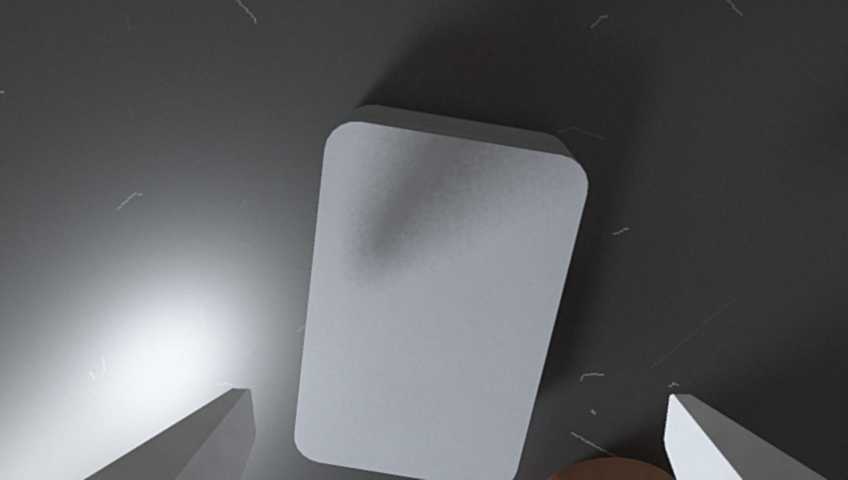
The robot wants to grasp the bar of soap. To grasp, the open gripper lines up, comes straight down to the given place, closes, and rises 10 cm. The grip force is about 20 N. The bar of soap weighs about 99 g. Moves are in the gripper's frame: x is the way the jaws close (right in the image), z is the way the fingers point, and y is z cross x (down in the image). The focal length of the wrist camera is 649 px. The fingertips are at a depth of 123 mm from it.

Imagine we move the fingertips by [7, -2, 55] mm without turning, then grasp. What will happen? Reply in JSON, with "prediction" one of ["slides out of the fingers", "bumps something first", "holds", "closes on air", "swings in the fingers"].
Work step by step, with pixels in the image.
Open fingertips: [340, 286] and [633, 287]
Their height above the table: 0 mm
Way in: a finger hits the bar of soap at [323, 347].
Answer: {"prediction": "bumps something first"}
